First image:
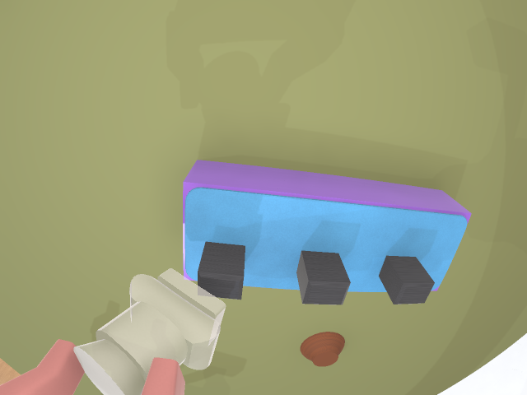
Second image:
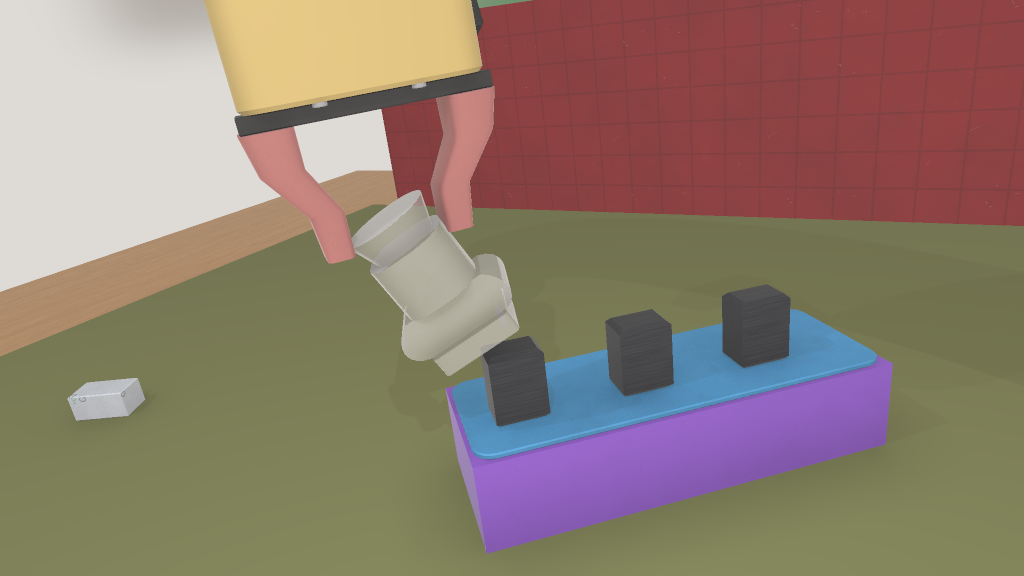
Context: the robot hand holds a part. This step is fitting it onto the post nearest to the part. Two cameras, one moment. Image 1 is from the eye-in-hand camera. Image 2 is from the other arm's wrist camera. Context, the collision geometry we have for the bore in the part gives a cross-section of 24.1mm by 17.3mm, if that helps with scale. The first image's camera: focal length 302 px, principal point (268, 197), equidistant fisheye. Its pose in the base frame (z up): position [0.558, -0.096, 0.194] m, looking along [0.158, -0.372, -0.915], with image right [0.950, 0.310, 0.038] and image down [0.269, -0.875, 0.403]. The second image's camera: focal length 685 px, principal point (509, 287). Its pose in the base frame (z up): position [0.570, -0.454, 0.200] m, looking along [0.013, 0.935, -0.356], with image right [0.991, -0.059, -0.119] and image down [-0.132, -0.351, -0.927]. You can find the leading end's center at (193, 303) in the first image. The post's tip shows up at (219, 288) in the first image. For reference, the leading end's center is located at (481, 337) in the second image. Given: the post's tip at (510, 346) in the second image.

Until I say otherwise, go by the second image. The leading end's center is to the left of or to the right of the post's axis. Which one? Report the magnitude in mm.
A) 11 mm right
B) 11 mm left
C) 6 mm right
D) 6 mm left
B
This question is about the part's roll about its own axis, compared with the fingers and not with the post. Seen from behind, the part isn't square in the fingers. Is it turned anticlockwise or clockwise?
clockwise
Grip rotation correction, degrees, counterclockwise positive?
+18°
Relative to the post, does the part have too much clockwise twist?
Yes.
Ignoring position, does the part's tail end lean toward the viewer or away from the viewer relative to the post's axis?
Toward
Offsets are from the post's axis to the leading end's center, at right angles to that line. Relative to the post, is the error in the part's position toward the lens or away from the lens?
Toward the lens
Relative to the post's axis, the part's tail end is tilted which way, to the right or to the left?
Left
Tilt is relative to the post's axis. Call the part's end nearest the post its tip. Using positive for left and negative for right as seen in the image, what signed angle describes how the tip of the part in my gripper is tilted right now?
-28°
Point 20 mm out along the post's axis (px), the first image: (215, 316)
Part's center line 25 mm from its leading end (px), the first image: (160, 331)
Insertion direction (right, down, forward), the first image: [-0.04, -0.40, 0.91]
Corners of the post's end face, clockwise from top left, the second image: (484, 345), (528, 335), (537, 347), (491, 357)
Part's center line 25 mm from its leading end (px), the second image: (443, 292)
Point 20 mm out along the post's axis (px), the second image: (504, 301)
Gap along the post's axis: 9 mm
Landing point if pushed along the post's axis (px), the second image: (484, 356)
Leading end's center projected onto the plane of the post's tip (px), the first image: (196, 292)
